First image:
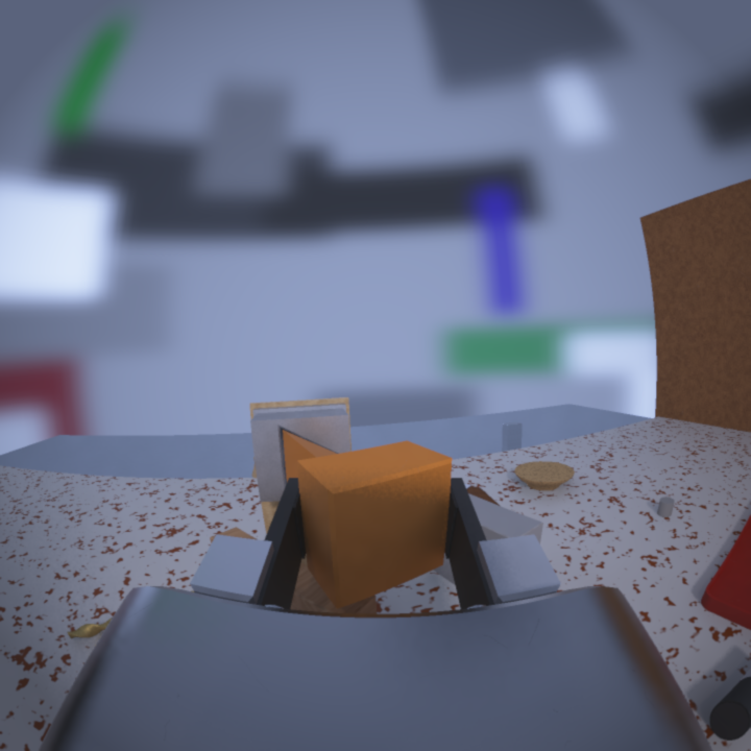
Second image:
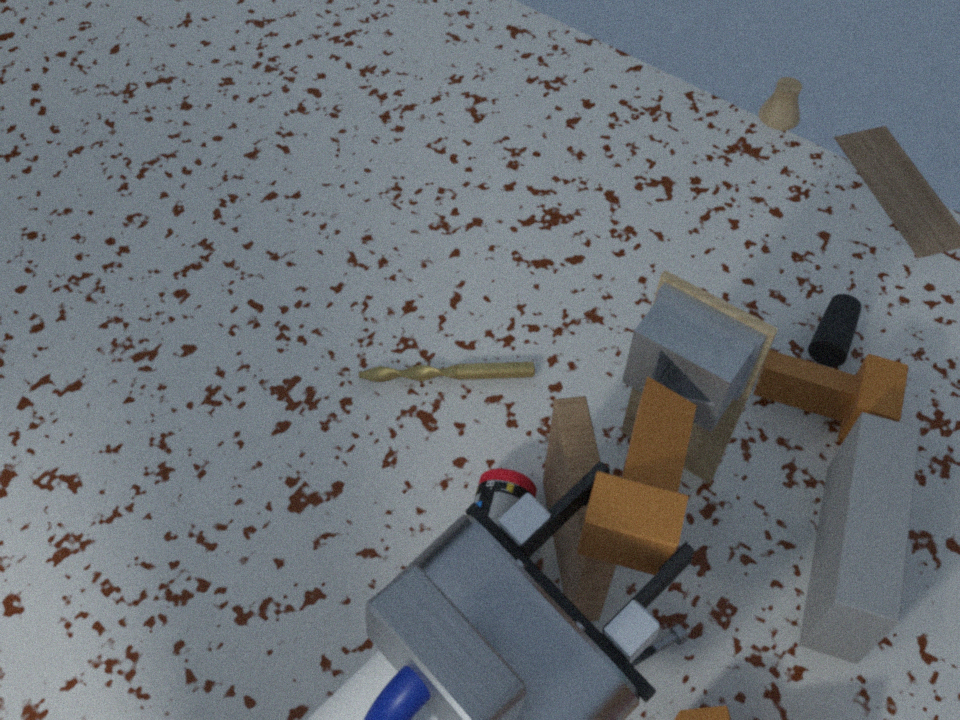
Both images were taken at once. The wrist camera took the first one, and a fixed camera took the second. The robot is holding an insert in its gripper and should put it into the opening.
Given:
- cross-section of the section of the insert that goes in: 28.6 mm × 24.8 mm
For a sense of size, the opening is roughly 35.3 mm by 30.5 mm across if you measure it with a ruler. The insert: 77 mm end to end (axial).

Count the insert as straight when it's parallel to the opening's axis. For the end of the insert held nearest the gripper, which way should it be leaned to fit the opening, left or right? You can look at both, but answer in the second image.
left

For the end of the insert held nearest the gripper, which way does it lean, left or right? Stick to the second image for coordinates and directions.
right

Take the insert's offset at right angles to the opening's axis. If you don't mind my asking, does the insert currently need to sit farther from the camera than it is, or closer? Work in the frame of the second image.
farther

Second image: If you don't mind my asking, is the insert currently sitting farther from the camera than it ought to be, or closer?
closer
